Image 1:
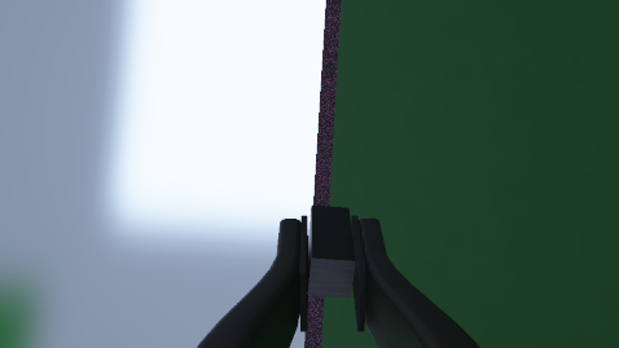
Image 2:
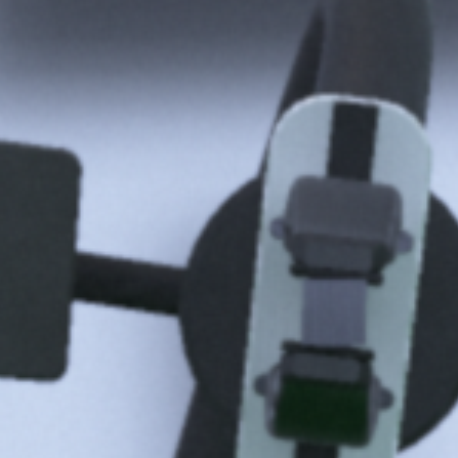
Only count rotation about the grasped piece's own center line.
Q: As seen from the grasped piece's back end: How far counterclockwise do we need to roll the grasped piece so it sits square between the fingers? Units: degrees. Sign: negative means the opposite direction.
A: +5
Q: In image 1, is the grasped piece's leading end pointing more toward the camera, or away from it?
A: away
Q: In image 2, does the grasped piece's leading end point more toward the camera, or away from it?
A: toward
